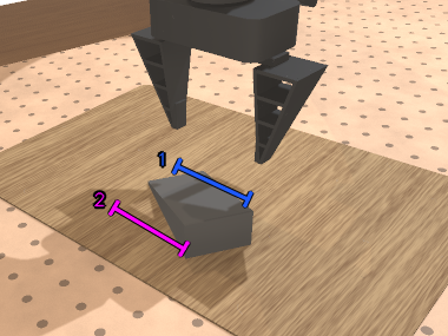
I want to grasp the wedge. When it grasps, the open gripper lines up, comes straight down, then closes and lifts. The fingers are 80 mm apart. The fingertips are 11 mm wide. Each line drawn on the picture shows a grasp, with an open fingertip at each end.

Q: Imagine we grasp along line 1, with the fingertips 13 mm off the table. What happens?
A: It slips out as the fingers close.
